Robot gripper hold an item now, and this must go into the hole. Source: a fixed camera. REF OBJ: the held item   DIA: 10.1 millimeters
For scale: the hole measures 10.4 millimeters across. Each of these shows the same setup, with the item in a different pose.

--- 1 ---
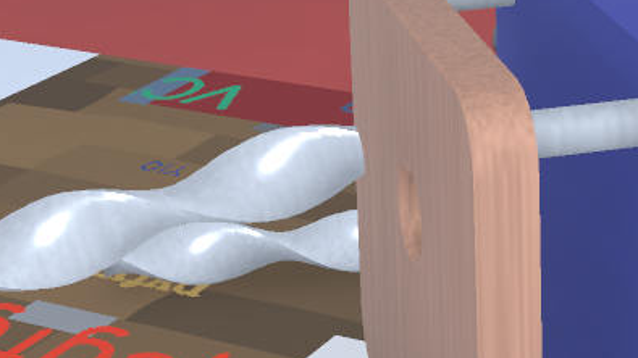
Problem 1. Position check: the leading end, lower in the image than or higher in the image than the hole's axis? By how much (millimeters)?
Higher, 7.9 mm
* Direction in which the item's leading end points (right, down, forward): [0.94, -0.27, 0.21]

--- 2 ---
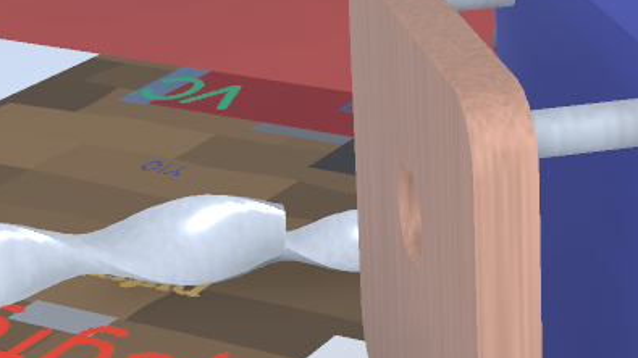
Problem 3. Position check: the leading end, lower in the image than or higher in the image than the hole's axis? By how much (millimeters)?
0.0 mm
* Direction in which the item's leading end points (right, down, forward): [0.96, -0.09, 0.26]

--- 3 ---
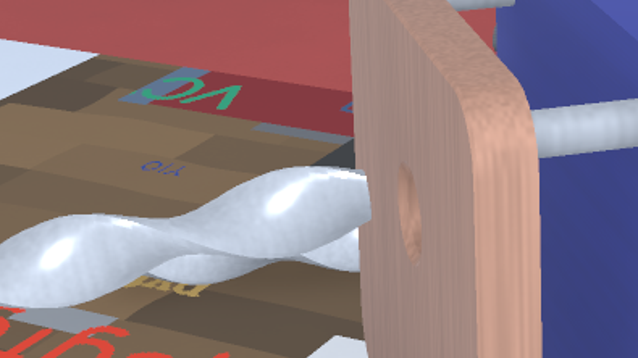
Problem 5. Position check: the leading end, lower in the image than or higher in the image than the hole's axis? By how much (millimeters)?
Higher, 2.7 mm
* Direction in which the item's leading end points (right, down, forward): [0.97, -0.20, 0.15]

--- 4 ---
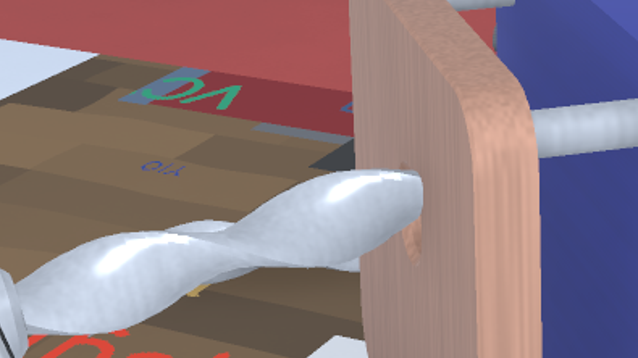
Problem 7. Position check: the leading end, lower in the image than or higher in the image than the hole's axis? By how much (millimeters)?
Higher, 2.0 mm
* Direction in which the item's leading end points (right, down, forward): [0.91, -0.23, 0.34]

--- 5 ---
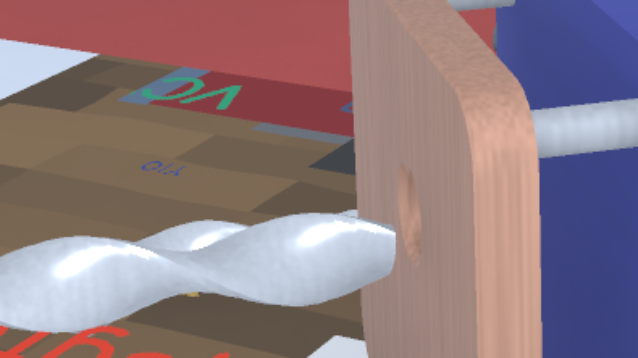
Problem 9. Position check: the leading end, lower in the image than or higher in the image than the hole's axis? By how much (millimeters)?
Lower, 3.9 mm
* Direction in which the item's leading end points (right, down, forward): [0.96, -0.06, 0.26]

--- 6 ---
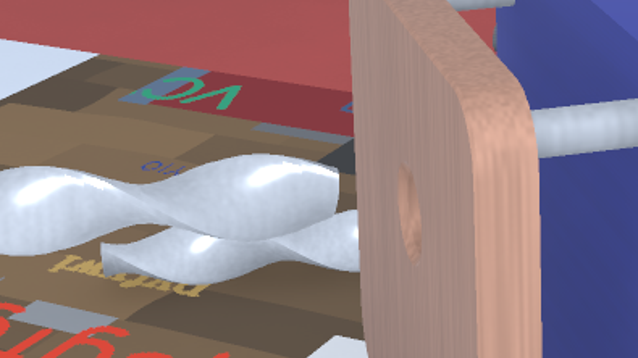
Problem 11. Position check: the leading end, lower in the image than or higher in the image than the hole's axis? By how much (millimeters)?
Higher, 3.5 mm
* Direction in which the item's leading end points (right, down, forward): [0.97, -0.03, 0.25]

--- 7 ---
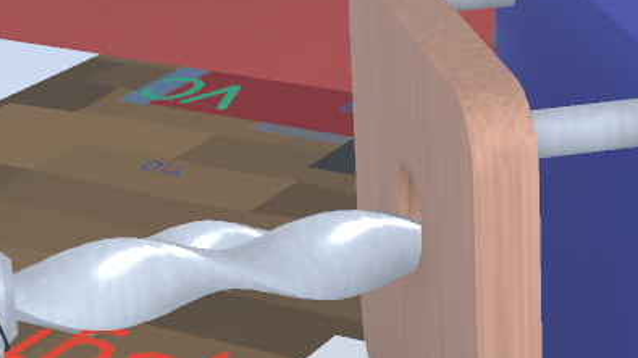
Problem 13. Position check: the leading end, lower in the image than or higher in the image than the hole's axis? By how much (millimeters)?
Lower, 3.7 mm
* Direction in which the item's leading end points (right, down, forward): [0.96, -0.09, 0.26]

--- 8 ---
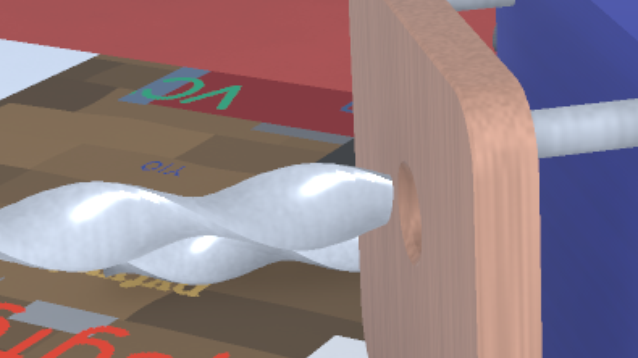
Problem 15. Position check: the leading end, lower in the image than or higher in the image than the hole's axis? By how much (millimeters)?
Higher, 1.9 mm
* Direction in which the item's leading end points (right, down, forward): [0.97, -0.06, 0.24]
